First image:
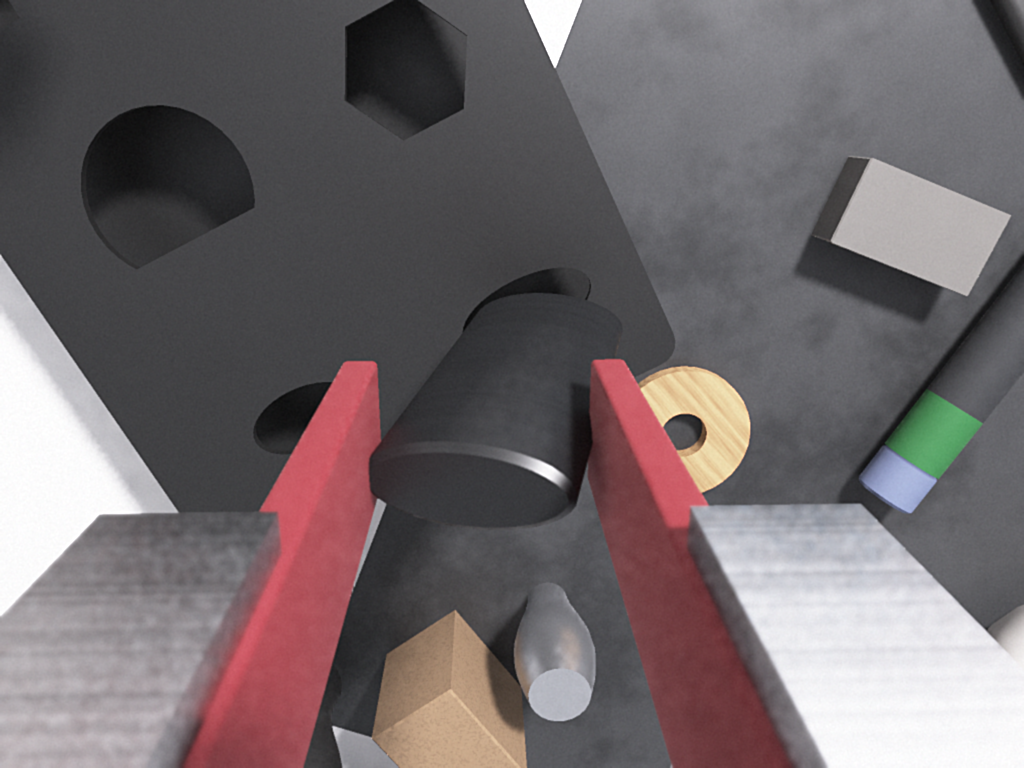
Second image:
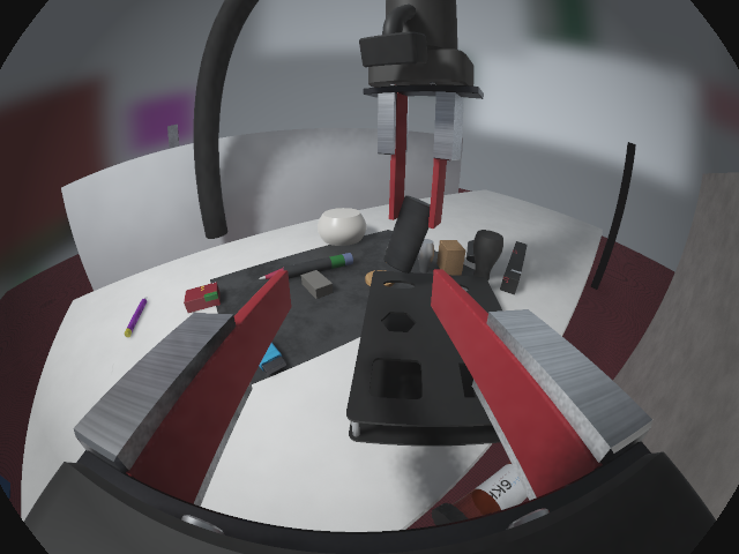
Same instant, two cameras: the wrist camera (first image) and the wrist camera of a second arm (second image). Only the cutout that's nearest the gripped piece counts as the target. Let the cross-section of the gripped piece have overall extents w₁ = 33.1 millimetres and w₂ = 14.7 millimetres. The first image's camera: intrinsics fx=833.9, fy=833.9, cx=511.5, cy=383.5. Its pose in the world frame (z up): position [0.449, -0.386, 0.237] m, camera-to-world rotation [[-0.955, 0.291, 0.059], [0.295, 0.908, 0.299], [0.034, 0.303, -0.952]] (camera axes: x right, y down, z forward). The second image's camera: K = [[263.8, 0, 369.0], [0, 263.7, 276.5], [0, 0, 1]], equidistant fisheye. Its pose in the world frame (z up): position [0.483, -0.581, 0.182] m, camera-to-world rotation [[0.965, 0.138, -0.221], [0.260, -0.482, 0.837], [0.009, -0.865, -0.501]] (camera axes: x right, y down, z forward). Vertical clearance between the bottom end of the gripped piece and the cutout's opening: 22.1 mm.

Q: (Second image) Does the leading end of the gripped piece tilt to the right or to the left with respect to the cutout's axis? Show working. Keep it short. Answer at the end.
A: Leading end at (396, 266)
50 mm back along its center line: (412, 222)
If it were straight, that would be at (399, 220)
The difference has a component of 13.9 px to the right
At about 1.04 px/mm, that's 13.9 / 1.04 = 13.4 mm
Its tail end leans asin(13.4 / 50) = 16° that way, so its leading end points to the left
Answer: left
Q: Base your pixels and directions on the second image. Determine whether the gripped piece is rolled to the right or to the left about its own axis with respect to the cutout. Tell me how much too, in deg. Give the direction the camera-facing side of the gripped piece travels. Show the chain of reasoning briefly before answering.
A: Across its leading end, its midline runs from (384, 259) to (408, 272)
Matched to the cutout, that would run from (382, 261) to (409, 270)
So it's rolled about 26° to the left
Answer: left, 26°
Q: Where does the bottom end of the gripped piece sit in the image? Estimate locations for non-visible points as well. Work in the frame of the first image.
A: (548, 323)
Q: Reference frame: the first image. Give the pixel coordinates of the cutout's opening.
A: (526, 310)
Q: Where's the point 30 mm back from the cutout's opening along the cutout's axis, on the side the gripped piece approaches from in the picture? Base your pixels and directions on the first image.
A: (533, 340)
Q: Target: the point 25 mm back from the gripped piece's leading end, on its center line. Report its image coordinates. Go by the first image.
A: (527, 366)
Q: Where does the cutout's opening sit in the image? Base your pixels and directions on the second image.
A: (399, 284)
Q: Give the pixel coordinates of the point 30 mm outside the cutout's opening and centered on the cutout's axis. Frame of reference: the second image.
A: (401, 259)
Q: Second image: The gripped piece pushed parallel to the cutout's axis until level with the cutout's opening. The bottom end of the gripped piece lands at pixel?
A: (395, 284)
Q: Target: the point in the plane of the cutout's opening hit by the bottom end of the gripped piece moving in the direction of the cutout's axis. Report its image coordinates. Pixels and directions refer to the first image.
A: (542, 302)
